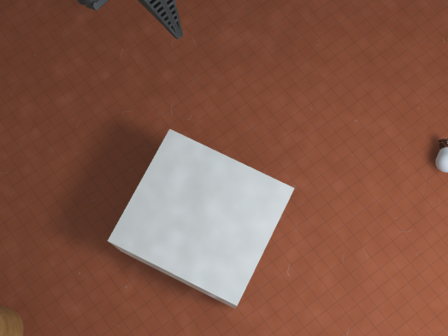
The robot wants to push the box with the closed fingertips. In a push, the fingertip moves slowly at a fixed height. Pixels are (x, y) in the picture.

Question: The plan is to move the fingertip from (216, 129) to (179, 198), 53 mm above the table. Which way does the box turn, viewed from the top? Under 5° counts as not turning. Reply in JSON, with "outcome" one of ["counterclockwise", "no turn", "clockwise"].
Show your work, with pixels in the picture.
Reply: In the picture, it goes mostly down.
The center of mass is at (203, 221). Projected to the push's height, it's at (202, 217).
The push's line passes left of the center of mass.
Pushing down, left of the center of mass, turns it counterclockwise.
Answer: {"outcome": "counterclockwise"}
